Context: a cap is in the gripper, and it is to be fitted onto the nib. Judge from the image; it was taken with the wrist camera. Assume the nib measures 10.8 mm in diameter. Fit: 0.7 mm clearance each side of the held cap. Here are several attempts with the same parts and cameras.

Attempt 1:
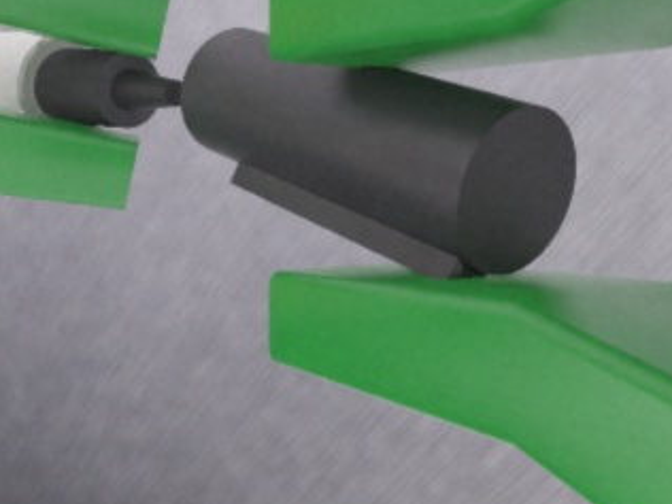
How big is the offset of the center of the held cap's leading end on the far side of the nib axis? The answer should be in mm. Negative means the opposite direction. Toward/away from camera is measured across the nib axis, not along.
2.3
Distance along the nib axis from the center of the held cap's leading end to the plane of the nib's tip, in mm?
8.4 mm

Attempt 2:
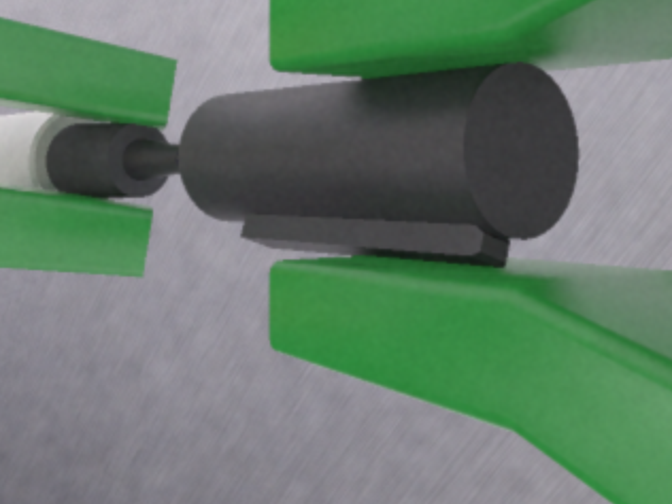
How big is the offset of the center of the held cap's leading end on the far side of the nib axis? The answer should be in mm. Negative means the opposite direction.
0.0
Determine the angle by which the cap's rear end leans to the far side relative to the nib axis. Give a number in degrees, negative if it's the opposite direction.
0
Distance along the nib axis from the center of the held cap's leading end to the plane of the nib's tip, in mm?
9.0 mm

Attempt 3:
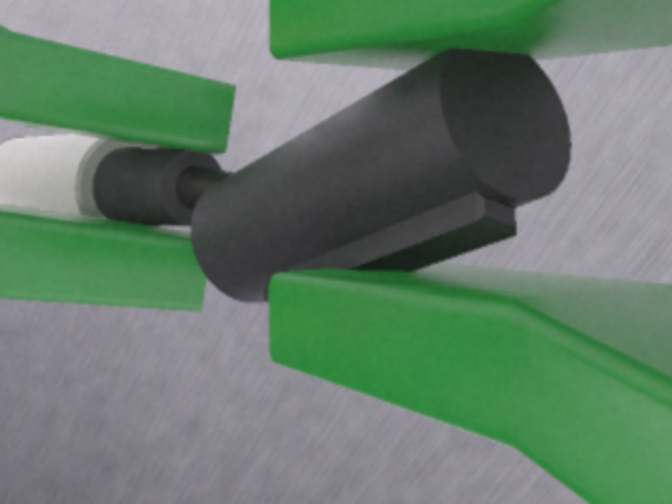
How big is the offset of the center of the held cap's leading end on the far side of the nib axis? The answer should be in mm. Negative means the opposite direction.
-1.4
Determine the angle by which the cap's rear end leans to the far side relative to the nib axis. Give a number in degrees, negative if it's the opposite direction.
-4
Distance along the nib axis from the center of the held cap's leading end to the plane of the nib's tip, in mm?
2.2 mm

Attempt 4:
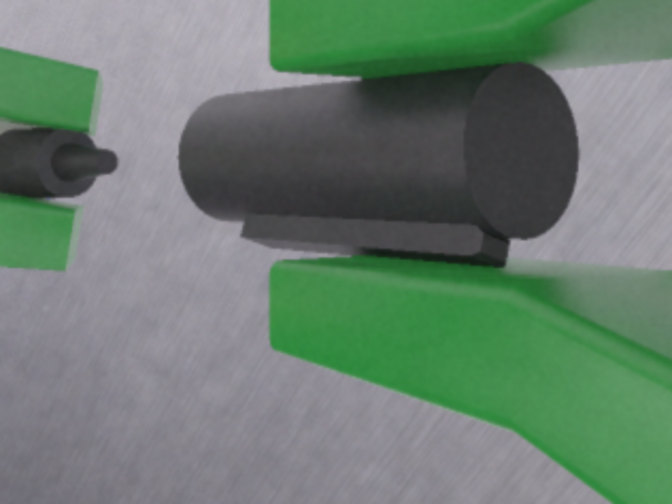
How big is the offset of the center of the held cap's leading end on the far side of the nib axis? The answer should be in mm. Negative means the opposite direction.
2.8
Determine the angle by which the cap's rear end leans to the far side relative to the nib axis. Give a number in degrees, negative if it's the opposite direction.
0
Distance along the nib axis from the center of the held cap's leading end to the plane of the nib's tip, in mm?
23.7 mm

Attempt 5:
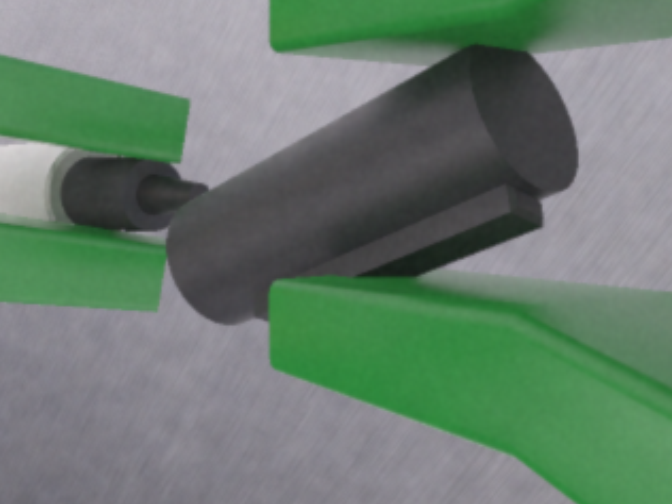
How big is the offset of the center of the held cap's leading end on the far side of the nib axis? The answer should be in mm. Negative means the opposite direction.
-5.5
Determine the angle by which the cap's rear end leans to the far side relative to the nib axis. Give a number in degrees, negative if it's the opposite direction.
6
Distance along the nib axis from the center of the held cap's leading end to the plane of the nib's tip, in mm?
12.5 mm

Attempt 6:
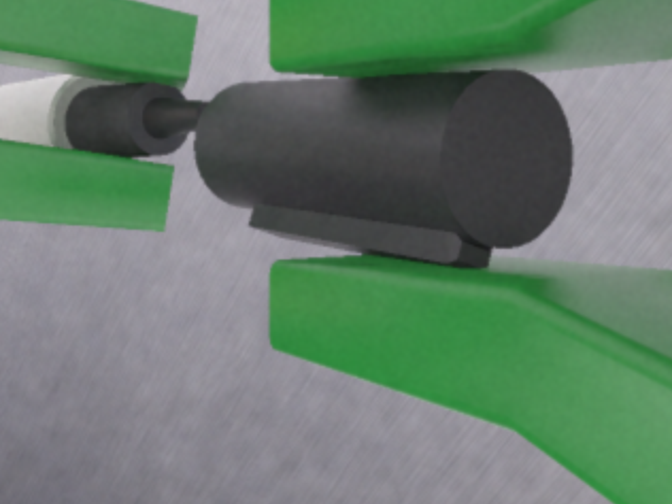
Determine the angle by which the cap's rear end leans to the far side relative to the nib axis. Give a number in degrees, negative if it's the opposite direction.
-6
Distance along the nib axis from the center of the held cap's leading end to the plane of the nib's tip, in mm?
8.0 mm

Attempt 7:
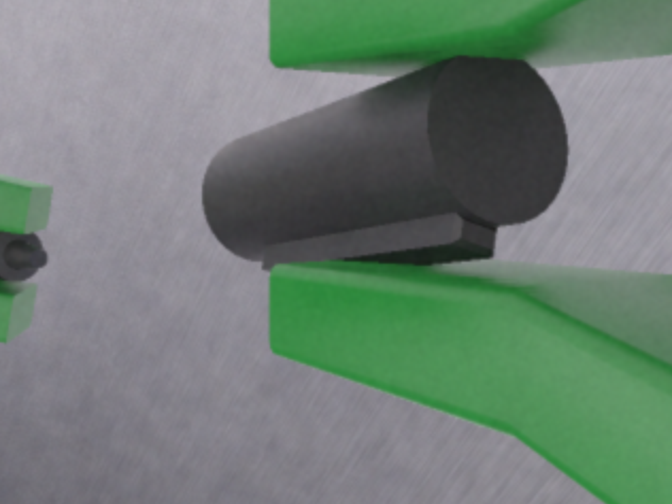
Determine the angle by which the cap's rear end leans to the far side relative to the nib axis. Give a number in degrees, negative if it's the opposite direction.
-4
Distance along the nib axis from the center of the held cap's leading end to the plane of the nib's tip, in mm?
68.0 mm

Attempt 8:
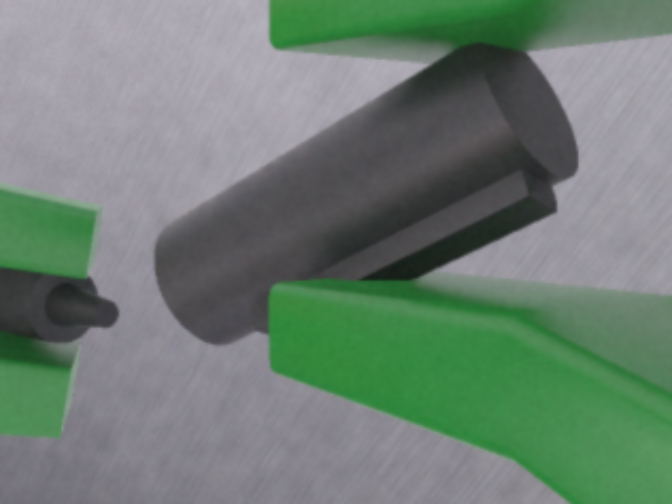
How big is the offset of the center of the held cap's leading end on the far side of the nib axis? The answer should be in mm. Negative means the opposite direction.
2.3
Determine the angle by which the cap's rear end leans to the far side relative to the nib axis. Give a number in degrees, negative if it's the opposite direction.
9
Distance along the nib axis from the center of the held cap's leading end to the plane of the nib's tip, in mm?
15.1 mm
